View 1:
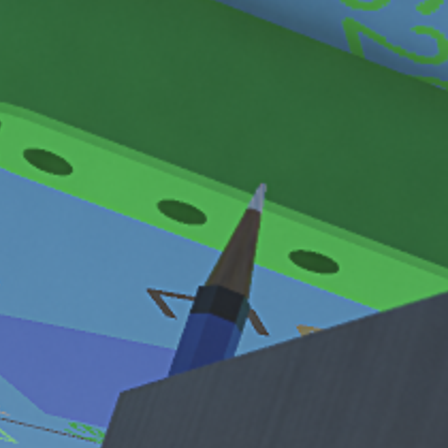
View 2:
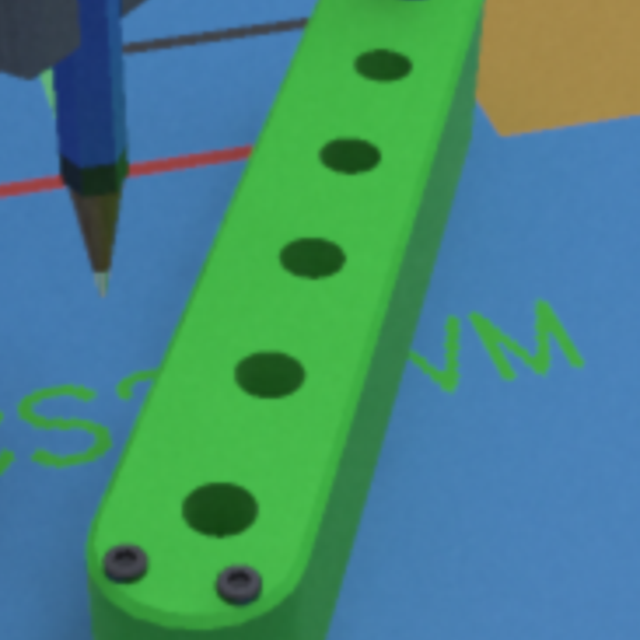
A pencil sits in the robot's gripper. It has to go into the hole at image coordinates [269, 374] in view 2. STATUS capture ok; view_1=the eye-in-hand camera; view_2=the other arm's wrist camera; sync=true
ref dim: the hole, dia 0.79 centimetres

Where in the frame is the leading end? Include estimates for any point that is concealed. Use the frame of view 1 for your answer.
[263, 184]

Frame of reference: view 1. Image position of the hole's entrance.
[181, 212]

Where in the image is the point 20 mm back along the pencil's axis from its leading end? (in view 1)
[216, 322]

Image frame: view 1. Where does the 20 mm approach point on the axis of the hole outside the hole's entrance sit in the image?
[139, 335]

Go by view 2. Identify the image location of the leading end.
[102, 295]

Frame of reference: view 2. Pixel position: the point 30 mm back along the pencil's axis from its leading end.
[87, 69]

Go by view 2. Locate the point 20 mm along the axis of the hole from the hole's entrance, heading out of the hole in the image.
[271, 228]

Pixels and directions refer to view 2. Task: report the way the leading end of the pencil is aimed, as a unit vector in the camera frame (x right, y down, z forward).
[-0.02, 0.72, 0.69]

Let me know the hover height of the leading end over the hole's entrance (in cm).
0.10 cm

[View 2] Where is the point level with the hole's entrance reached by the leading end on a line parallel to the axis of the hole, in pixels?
[103, 302]

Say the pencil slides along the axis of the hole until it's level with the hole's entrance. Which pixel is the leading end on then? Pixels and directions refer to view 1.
[265, 177]

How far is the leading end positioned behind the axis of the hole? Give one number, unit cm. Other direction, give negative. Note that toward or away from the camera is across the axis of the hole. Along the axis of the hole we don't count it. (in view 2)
+1.31

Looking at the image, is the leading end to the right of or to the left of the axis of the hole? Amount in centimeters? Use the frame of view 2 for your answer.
left, 1.82 cm

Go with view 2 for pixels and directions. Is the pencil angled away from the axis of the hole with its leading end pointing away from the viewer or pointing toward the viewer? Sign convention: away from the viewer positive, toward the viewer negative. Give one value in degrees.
0
